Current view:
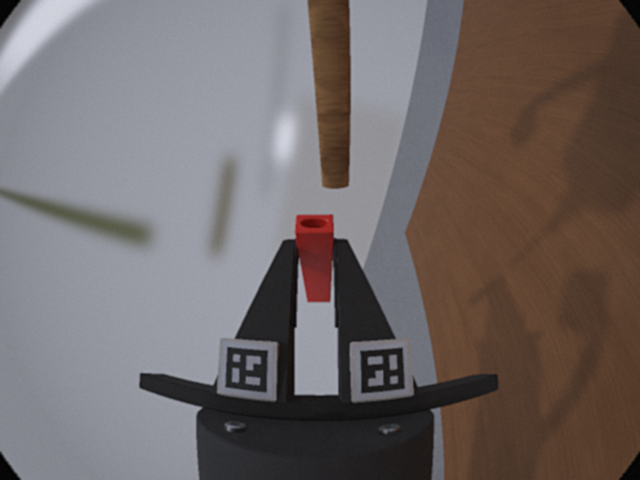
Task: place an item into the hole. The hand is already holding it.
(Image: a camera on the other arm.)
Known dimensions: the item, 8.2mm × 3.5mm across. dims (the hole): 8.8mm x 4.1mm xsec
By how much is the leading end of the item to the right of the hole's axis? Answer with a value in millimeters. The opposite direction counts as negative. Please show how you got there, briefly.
Tip at (335, 185), hole at (314, 222)
Gap along the axis ≈ 11.3 mm
Pushed straight in, it lands at (334, 211)
Its miss has a component of 20.3 px to the right
Scale that way ≈ 3.02 px/mm
Offset = 20.3 / 3.02 = 6.7 mm
Answer: 6.7
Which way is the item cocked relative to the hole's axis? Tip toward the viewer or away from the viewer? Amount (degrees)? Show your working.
If it were straight, the item would be seen about 49° from end-on
It's seen about 49° from end-on
Its tail end leans 49 - 49 = 0°
Answer: 0°
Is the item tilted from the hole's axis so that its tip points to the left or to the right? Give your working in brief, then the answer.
Tip at (335, 185)
30 mm back along its center line: (332, 89)
If it were straight, that would be at (338, 89)
The difference has a component of 5.4 px to the left
At about 4.4 px/mm, that's 5.4 / 4.4 = 1.2 mm
Its tail end leans asin(1.2 / 30) = 2° that way, so its tip points to the right
Answer: Right
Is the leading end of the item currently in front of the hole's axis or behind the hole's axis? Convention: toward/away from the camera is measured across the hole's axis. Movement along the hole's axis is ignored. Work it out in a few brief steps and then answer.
Tip at (335, 185), hole at (314, 222)
Gap along the axis ≈ 11.3 mm
Pushed straight in, it lands at (334, 211)
Its miss has a component of 11.3 px away from the viewer
Scale that way ≈ 2.26 px/mm
Offset = 11.3 / 2.26 = 5.0 mm
Answer: Behind
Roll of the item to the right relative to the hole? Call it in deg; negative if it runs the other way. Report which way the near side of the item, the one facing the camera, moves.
-2
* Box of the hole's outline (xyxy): [301, 217, 327, 227]
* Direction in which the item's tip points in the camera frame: [0.06, 0.59, 0.81]
